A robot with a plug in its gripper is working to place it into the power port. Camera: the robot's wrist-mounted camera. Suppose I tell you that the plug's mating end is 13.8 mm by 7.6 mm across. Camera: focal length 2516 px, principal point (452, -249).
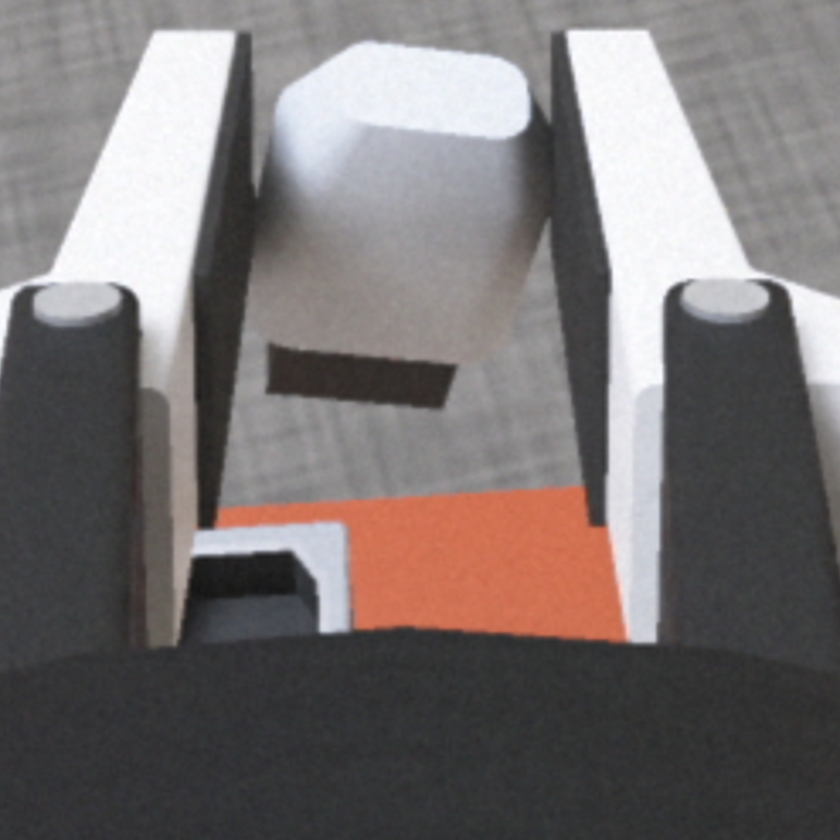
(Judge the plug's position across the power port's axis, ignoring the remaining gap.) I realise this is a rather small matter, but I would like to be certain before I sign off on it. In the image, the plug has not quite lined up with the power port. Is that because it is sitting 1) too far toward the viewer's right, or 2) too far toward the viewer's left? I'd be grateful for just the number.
1

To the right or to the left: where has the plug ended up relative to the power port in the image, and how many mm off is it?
To the right, 11.7 mm

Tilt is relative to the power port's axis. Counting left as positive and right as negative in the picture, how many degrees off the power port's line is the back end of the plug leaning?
-12°

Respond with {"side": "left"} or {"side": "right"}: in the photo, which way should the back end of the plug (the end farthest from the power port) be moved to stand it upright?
{"side": "left"}

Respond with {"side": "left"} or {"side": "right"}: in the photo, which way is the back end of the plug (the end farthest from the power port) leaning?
{"side": "right"}

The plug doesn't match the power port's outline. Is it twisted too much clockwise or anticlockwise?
clockwise

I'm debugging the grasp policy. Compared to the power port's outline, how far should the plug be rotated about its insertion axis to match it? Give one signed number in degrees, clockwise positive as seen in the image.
-2°

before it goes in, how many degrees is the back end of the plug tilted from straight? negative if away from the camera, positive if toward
-2°
